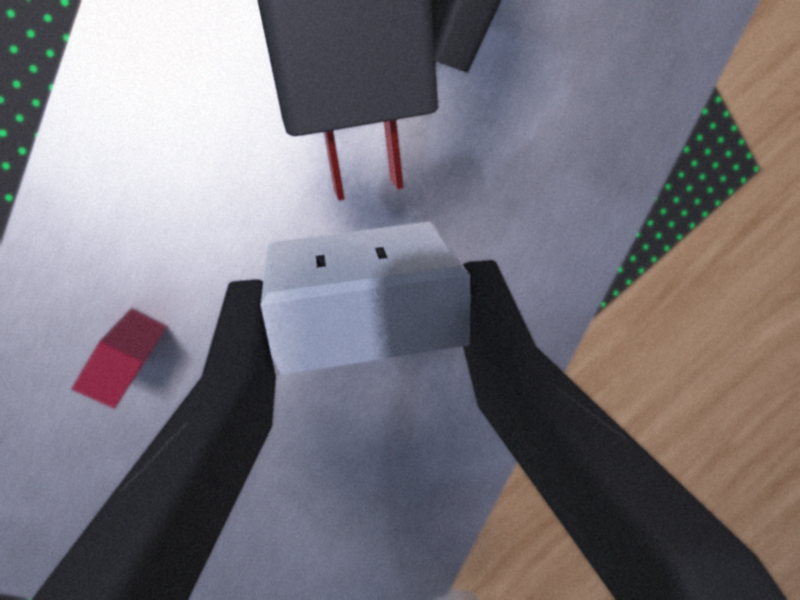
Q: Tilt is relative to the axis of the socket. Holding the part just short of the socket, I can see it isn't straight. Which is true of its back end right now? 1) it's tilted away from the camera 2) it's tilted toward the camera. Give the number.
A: 2

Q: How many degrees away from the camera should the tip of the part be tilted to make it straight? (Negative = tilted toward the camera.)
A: -3°

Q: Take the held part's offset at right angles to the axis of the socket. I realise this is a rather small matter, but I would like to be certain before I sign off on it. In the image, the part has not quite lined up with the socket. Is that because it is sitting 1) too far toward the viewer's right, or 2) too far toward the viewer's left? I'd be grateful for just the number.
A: 1

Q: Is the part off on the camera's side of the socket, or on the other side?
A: the other side

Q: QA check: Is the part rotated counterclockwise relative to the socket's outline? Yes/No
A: Yes

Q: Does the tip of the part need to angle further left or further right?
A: Further left

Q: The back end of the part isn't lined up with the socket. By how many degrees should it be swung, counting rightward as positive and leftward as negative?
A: +2°

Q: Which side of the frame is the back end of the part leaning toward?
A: Left
